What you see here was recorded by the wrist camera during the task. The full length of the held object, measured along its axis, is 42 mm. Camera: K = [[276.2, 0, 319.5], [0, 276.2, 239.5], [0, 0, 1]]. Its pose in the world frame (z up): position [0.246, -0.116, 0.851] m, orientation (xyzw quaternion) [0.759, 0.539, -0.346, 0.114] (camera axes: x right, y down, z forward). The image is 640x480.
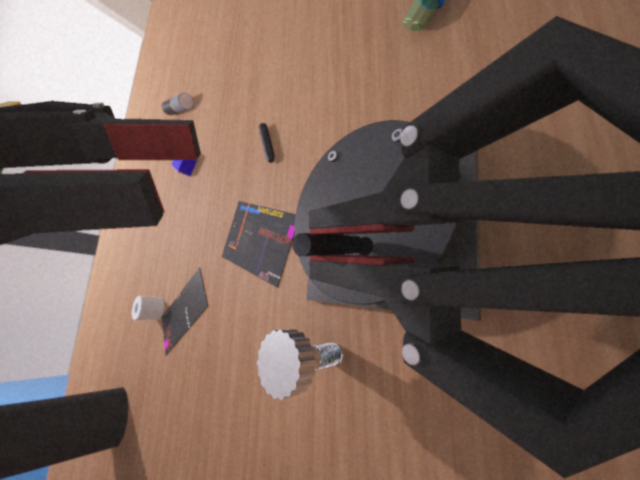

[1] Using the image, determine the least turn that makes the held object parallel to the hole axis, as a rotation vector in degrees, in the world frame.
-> [1, -12, 0]

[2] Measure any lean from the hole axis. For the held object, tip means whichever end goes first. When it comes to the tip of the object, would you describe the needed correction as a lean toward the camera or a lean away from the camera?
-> Toward

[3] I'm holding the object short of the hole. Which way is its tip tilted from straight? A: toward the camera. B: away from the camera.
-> B

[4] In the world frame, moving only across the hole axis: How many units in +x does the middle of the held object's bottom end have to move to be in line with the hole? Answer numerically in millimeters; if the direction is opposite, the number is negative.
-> 0

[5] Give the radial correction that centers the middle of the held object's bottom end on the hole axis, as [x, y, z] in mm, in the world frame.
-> [0.3, 0.0, 0.0]

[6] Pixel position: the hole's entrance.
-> [364, 246]

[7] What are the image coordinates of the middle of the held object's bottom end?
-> [360, 244]

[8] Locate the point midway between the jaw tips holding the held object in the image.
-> [325, 244]

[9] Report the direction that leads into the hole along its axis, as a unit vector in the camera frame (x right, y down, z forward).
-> [0.65, 0.20, 0.73]

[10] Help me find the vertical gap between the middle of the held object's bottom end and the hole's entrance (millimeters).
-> 3

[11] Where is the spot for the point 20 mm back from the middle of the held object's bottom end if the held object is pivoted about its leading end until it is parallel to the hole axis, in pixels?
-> [333, 235]

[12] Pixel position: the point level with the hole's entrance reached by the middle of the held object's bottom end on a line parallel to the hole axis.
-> [364, 245]

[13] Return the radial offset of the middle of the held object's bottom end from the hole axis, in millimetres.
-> 0

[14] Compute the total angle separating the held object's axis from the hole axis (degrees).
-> 12.1
